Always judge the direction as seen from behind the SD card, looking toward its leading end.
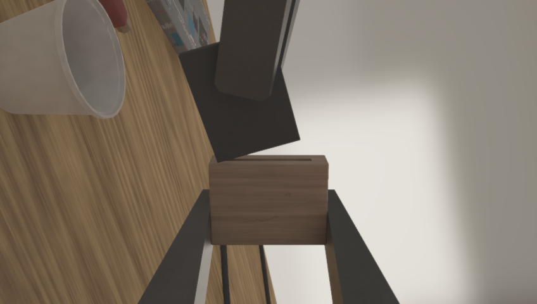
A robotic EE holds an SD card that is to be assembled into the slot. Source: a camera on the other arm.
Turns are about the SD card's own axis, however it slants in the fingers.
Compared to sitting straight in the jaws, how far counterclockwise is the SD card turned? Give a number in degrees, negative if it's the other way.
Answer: +9
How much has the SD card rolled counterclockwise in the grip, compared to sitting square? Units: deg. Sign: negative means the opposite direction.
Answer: +9
